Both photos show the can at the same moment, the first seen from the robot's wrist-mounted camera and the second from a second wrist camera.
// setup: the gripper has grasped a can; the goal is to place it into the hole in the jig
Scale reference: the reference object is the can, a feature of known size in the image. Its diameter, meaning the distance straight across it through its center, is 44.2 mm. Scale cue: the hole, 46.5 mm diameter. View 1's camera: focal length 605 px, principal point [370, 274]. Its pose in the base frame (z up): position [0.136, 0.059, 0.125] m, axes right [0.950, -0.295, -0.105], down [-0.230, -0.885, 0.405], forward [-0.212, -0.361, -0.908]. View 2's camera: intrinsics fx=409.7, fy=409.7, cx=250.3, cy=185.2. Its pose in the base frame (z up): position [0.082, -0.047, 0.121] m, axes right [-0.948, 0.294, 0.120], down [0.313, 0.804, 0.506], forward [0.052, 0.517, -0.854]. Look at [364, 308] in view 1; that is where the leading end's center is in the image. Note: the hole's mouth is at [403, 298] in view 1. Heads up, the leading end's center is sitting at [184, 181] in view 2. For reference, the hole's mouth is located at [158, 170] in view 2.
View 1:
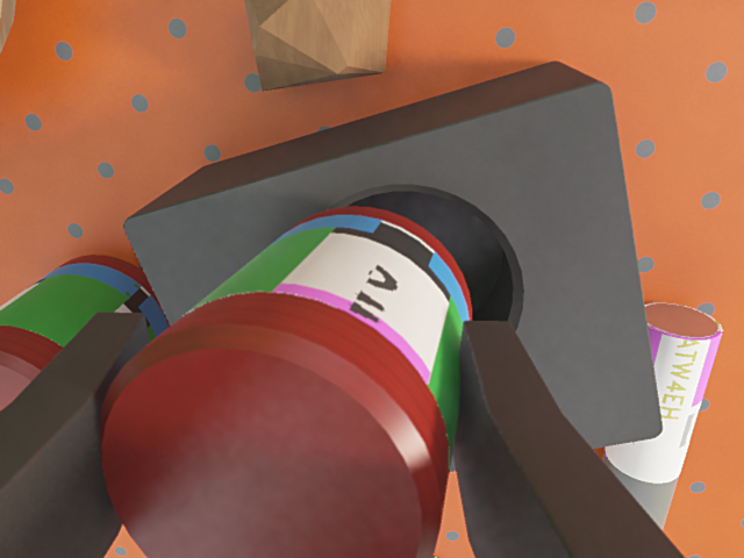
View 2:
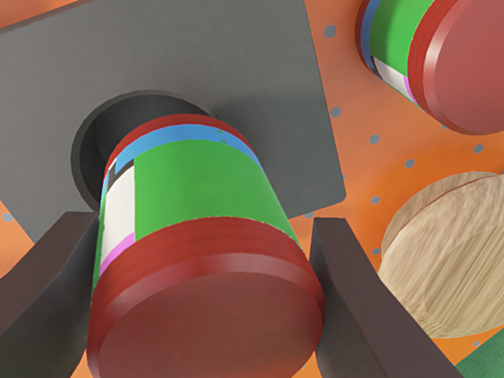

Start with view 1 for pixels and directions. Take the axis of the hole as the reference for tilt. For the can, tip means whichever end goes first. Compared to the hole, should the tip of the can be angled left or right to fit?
Left.

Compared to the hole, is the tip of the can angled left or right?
Right.

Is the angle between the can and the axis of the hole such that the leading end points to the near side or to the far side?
far side

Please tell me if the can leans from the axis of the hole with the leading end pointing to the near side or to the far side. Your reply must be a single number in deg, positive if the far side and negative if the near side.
2

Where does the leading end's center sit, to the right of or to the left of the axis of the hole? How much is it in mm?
7.8 mm left
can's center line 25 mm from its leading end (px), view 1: [330, 367]
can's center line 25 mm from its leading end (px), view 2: [194, 236]
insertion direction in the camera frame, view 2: [-0.12, -0.51, 0.85]
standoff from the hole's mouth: 6.5 mm
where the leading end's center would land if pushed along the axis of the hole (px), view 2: [184, 170]
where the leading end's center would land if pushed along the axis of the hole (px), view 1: [367, 295]

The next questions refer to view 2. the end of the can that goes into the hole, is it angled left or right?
left

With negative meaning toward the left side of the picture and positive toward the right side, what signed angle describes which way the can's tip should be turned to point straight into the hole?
+7°

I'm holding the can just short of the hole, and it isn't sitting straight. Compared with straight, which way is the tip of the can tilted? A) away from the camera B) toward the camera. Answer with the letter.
B
